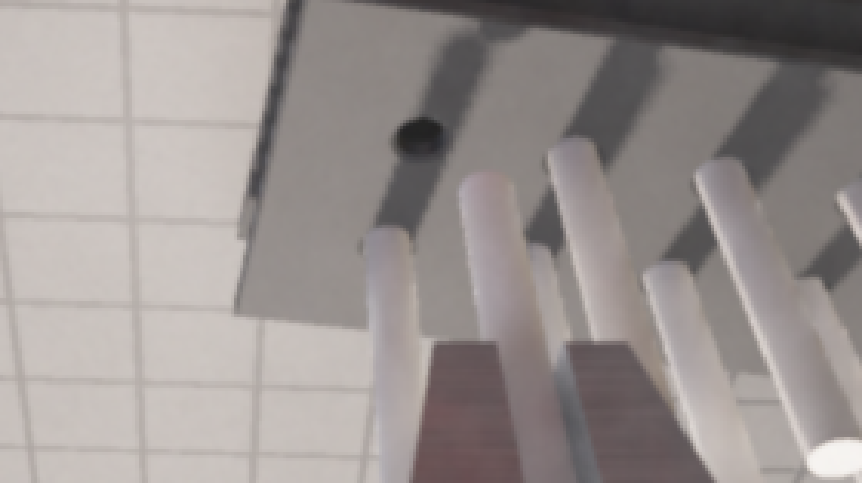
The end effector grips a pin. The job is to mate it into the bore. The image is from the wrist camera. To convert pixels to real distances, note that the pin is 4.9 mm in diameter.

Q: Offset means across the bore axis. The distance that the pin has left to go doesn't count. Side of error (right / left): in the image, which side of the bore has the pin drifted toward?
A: Right

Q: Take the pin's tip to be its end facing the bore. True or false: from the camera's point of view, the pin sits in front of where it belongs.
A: True

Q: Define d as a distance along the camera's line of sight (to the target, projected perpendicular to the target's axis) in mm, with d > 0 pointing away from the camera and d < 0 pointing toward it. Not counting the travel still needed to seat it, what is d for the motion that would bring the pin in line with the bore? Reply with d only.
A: 4
